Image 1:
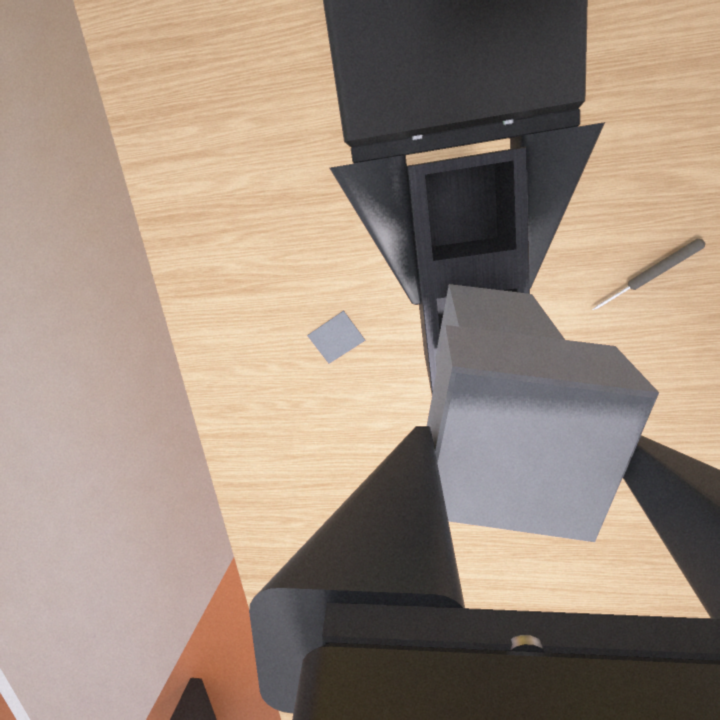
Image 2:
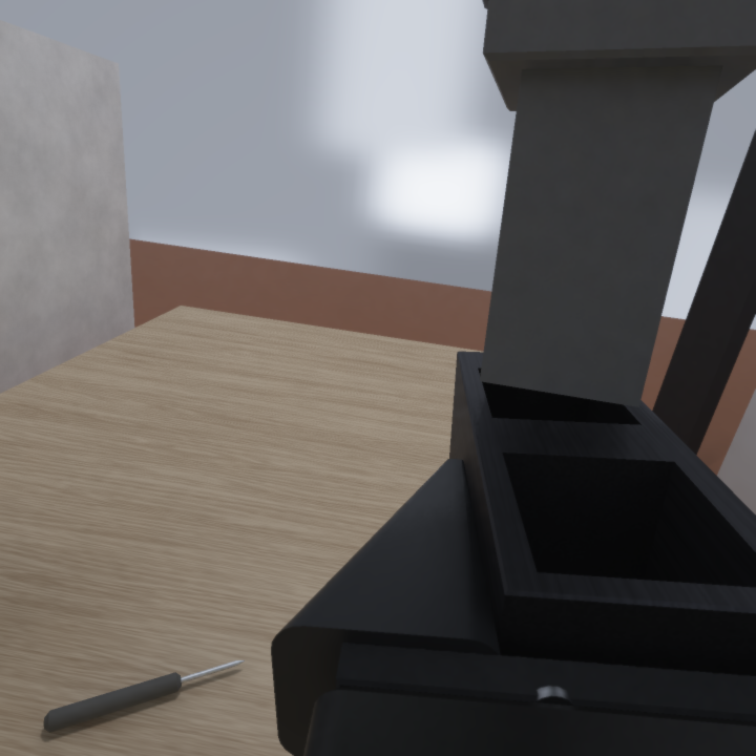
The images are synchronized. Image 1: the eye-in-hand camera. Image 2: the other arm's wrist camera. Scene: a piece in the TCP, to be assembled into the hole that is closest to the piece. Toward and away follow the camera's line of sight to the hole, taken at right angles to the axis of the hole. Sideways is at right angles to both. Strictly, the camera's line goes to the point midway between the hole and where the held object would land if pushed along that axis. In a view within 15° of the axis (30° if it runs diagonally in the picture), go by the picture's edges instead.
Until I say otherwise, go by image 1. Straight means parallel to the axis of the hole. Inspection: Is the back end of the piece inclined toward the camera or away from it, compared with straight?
The back end is inclined 2° away from the camera.

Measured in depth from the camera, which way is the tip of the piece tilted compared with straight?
Toward the camera

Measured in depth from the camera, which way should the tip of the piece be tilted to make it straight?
Away from the camera

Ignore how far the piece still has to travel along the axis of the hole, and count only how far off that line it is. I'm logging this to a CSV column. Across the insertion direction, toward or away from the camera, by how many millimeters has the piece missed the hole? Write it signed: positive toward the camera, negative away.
3.5

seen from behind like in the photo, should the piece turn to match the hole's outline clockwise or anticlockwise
anticlockwise

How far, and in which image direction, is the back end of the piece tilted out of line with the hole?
4° to the left

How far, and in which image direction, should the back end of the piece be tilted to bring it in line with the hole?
4° to the right

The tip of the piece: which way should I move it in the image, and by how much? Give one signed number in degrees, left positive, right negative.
4°

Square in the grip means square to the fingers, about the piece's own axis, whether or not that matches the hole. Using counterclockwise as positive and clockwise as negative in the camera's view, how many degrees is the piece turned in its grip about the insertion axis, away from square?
-6°

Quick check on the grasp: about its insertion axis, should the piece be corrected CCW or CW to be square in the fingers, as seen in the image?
CCW
